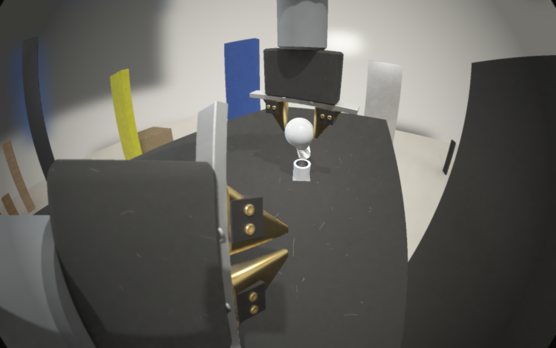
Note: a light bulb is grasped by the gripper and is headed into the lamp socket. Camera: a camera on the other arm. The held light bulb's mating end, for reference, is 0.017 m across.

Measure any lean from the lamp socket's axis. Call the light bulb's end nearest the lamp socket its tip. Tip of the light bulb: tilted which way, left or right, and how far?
12° to the right
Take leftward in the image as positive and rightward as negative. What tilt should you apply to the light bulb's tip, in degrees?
12°
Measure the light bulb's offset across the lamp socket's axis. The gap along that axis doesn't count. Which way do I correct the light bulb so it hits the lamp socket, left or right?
left
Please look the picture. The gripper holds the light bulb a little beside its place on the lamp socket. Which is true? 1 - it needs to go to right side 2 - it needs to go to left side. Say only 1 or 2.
2
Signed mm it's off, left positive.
-2.5 mm
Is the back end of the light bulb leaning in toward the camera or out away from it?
toward
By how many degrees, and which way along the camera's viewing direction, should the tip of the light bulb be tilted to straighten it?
10° toward the camera
